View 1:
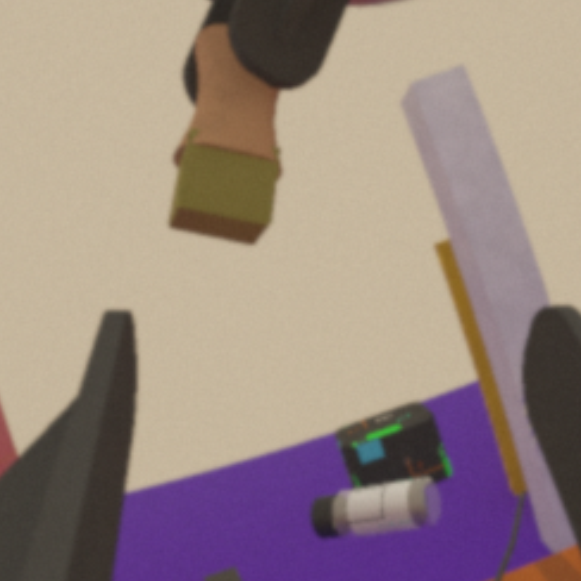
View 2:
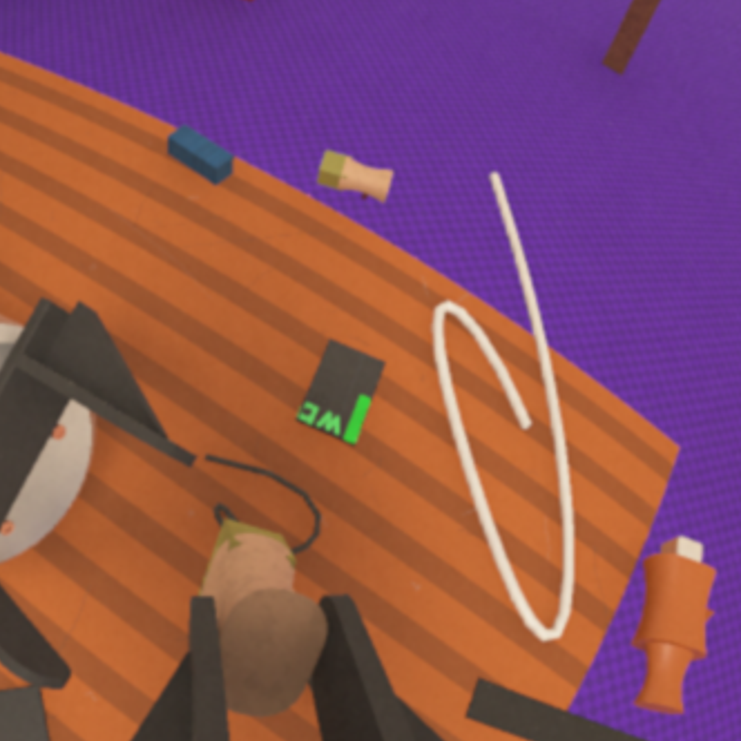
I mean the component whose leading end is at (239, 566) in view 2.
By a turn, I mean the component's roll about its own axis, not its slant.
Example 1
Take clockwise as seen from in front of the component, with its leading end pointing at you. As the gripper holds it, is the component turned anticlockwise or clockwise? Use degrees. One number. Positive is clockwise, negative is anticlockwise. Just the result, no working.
-17

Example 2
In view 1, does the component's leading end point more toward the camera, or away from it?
toward

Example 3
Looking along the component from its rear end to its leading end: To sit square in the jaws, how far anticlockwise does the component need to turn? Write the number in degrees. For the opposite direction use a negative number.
17
